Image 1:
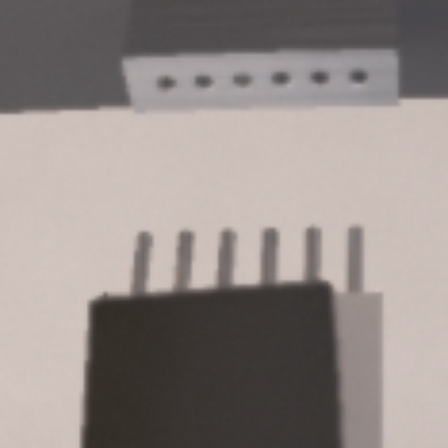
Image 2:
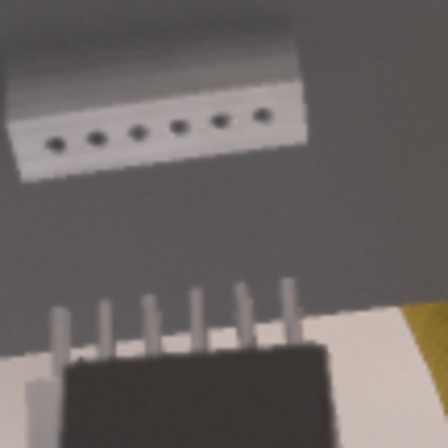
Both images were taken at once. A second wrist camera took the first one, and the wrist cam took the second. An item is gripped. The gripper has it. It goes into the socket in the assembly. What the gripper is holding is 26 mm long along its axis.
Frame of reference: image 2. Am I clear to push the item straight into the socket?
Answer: Yes. It's lined up and straight, so push it straight in.
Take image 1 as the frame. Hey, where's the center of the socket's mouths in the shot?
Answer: (261, 81)
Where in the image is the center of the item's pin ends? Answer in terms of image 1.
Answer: (249, 233)
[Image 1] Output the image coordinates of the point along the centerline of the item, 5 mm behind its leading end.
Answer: (246, 280)
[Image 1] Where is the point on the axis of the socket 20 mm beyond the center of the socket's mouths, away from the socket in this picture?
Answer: (249, 248)
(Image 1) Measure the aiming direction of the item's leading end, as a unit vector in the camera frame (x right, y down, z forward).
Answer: [0.07, -0.84, 0.54]
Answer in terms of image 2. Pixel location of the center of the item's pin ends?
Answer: (173, 297)
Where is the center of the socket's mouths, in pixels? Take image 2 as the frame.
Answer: (158, 131)
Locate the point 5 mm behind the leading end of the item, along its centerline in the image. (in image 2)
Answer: (177, 347)
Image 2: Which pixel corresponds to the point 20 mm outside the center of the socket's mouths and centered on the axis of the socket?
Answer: (173, 311)
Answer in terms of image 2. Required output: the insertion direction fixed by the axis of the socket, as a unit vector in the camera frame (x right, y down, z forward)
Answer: [-0.07, -0.83, 0.56]
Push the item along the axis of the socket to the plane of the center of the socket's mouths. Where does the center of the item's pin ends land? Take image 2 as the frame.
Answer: (159, 132)
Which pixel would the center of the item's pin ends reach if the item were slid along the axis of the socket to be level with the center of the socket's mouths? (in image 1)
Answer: (260, 80)
